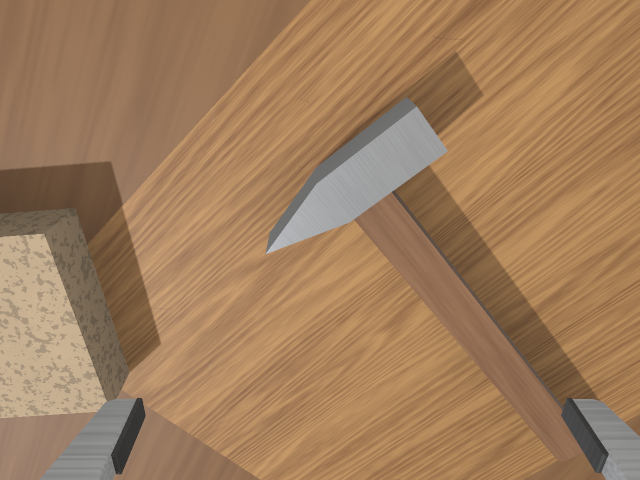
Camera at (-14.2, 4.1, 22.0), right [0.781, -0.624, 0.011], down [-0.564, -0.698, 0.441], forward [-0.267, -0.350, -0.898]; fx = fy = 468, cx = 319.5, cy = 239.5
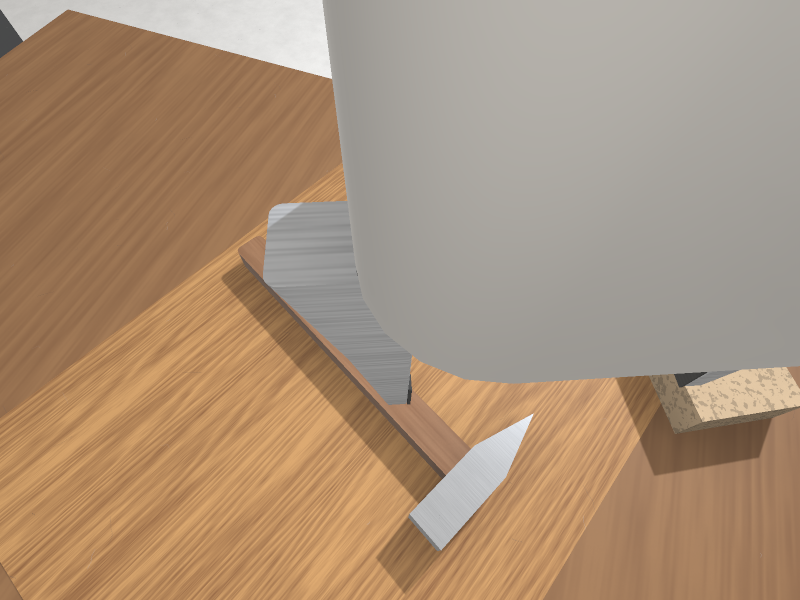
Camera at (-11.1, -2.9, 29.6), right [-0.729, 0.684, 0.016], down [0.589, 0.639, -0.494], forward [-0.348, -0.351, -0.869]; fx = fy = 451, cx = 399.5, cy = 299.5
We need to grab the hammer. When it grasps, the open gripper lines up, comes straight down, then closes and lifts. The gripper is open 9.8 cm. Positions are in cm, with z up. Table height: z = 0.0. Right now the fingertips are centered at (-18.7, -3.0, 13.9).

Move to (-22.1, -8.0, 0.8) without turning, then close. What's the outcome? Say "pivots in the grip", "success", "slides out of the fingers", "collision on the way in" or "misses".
collision on the way in

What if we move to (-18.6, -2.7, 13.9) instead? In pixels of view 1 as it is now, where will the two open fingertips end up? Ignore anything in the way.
(136, 396) and (561, 396)

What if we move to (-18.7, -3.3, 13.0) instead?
(165, 387) and (552, 387)

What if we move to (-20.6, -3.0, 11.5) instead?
(125, 375) and (463, 375)

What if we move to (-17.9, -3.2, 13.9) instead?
(173, 393) and (598, 393)

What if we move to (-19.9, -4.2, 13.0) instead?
(158, 428) and (524, 427)

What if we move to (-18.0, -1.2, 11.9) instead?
(136, 293) and (519, 294)

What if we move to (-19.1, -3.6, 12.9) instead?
(164, 399) and (541, 399)
